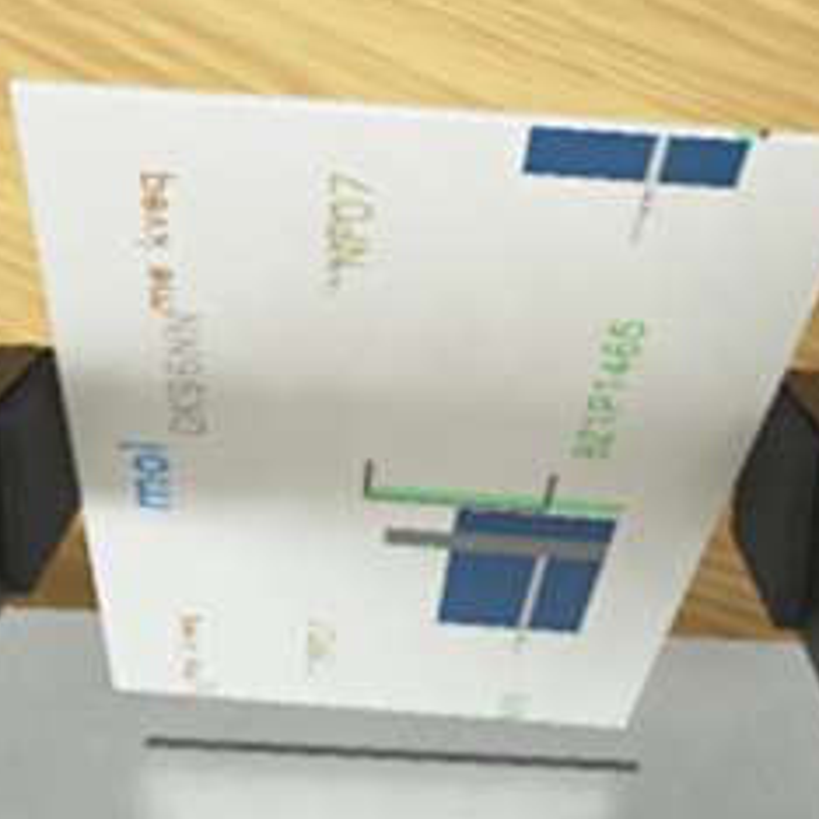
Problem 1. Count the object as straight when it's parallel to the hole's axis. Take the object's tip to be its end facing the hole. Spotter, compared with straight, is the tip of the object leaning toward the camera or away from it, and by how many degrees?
Away from the camera, 2°
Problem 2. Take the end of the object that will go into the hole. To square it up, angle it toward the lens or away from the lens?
Toward the lens
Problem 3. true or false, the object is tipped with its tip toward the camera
false
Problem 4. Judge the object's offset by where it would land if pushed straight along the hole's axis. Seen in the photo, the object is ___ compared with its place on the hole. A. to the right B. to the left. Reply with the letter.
B
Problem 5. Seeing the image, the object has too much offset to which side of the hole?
The left
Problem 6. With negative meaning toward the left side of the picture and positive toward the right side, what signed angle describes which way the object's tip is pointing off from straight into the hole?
-4°
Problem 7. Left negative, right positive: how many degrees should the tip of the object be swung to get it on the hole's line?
4°
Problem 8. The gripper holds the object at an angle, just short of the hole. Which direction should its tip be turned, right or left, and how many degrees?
Right, 4 degrees
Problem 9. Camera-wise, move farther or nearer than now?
Nearer
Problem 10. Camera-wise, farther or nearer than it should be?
Farther
